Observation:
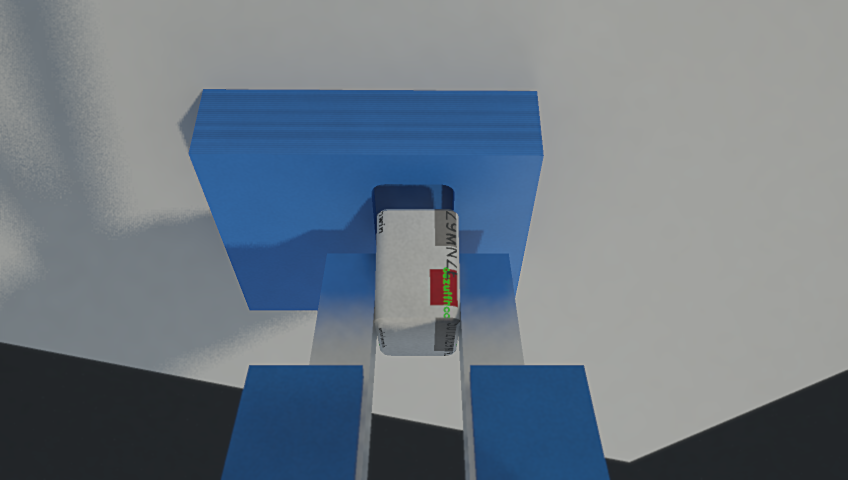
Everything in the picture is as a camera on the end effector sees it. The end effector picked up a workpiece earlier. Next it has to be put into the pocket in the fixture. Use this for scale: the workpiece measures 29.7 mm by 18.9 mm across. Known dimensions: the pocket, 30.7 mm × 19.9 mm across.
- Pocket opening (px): (413, 221)
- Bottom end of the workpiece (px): (418, 233)
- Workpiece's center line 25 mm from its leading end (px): (417, 330)
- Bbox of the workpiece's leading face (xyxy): [380, 208, 454, 254]
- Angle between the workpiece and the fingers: 29°
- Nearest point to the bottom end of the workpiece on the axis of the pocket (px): (413, 235)
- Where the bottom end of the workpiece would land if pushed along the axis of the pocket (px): (418, 219)
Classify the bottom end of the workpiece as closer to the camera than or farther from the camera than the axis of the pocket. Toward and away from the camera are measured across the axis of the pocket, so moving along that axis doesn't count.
Closer
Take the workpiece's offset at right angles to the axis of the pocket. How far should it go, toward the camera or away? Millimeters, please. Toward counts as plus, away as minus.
-1.2 mm
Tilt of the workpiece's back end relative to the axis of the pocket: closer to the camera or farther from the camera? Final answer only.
Farther
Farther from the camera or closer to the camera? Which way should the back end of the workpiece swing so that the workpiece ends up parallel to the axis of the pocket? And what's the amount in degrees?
Closer, 10°
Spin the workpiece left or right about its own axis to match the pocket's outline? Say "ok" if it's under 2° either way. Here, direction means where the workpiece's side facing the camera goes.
ok
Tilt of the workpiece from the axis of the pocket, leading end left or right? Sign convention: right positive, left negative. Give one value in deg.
-1
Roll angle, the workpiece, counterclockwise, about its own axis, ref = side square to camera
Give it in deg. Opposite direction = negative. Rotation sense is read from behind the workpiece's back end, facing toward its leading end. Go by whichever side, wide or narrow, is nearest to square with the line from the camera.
0
